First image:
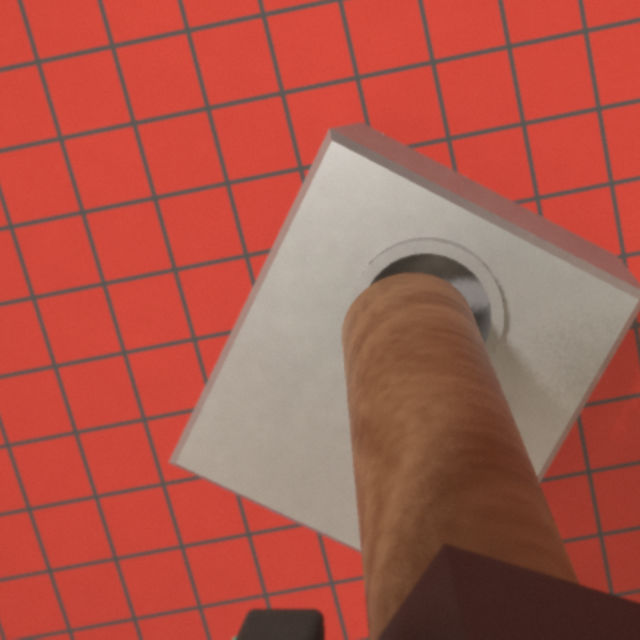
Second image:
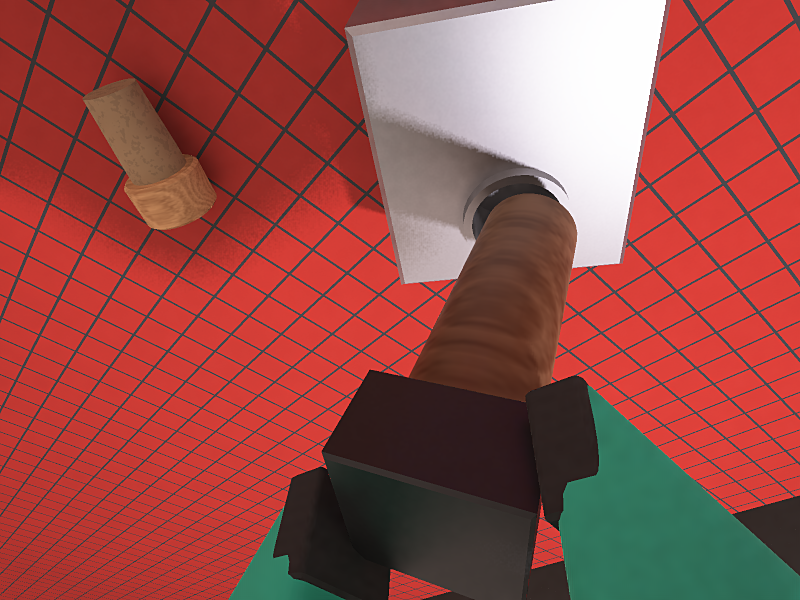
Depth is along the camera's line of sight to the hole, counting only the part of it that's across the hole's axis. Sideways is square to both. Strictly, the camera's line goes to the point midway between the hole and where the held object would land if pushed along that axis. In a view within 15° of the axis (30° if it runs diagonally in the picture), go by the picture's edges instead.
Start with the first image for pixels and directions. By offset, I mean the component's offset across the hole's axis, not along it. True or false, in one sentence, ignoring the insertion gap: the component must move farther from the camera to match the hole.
False, it must not move farther from the camera.
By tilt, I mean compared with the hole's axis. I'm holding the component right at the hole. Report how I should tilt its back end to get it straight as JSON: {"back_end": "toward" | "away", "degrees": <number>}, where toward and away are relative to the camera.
{"back_end": "toward", "degrees": 10}
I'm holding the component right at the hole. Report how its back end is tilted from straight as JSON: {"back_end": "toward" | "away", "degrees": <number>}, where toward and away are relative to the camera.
{"back_end": "away", "degrees": 10}
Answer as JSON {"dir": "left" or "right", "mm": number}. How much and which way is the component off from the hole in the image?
{"dir": "left", "mm": 2}
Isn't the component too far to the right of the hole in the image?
No
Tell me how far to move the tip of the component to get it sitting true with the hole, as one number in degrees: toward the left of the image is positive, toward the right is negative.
-16°
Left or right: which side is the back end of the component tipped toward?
Right
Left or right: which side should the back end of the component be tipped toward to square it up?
Left
